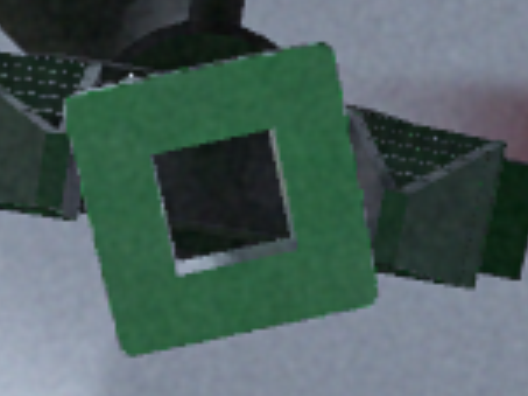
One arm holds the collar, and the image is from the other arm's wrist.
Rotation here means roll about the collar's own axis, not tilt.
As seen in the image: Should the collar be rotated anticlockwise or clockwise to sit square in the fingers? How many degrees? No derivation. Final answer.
Clockwise, 22°
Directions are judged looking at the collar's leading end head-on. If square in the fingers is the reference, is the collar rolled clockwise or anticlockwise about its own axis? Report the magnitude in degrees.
Anticlockwise, 22°
